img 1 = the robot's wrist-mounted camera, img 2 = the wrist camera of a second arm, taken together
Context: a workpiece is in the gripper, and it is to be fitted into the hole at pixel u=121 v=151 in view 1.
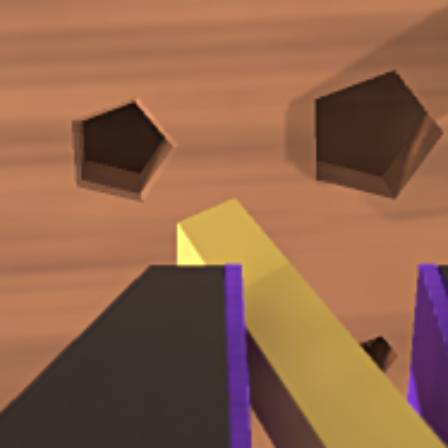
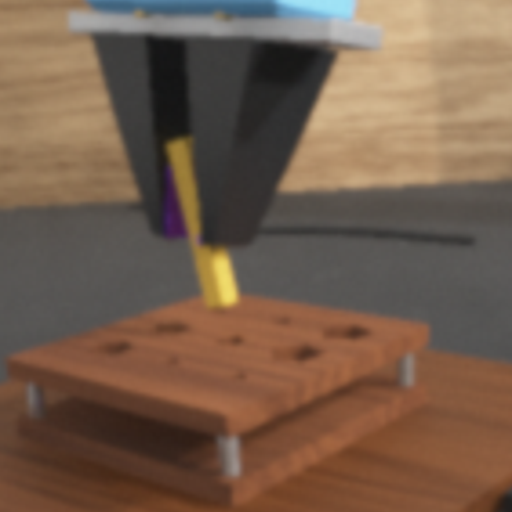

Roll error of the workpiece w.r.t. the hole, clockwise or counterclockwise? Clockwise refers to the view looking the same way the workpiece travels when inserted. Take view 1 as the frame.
Clockwise

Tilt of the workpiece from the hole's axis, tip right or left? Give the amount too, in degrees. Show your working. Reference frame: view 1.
Tip at [217, 245]
30 mm back along its center line: [331, 403]
If it were straight, that would be at [243, 416]
The difference has a component of 88.8 px right
At about 13.24 px/mm, that's 88.8 / 13.24 = 6.7 mm
Its tail end leans asin(6.7 / 30) = 13° that way, so its tip points left
=> 13 degrees left

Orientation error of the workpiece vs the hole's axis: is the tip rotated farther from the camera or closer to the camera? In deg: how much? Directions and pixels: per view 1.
0 degrees

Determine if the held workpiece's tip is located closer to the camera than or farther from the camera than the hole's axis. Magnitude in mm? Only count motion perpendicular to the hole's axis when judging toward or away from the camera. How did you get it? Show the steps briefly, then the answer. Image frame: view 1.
View 1: tip at [217, 245], hole at [121, 151]
View 2: tip at [222, 305], hole at [229, 340]
Let g be the gap along the axis, d the offset away from view 1's camera, and s the offset to the right in view 1
s ≈ 9.5 mm
In view 1 it looks 9.0 mm out along the axis: 0.34 g + 0.93 d - 0.11 s = 9.0
In view 2 it looks 11.5 mm out along the axis: 0.96 g + 0.2 d + 0.19 s = 11.5
Solving: g = 8.5 mm, d = 7.7 mm
=> 7.7 mm farther

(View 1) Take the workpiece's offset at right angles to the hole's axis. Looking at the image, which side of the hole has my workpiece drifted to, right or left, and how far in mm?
Right, 9.5 mm

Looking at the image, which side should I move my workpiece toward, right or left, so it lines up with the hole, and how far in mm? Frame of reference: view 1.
Left, 9.5 mm

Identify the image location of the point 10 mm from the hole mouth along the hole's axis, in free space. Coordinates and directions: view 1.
[119, 185]

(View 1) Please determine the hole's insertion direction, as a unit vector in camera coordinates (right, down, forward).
[-0.06, -0.23, 0.97]

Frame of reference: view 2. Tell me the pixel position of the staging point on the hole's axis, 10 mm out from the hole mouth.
[227, 310]

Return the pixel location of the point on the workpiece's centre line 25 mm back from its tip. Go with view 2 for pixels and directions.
[203, 229]

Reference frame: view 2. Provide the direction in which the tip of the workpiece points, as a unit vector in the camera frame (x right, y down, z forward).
[0.22, 0.93, 0.30]

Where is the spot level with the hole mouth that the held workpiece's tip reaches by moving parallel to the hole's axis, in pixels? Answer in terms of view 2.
[223, 330]

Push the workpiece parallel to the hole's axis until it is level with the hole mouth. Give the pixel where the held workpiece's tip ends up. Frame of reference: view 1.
[212, 212]

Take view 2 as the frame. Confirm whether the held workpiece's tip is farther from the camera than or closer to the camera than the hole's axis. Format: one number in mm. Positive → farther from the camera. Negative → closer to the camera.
12.1

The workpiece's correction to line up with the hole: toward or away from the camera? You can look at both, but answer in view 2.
Toward
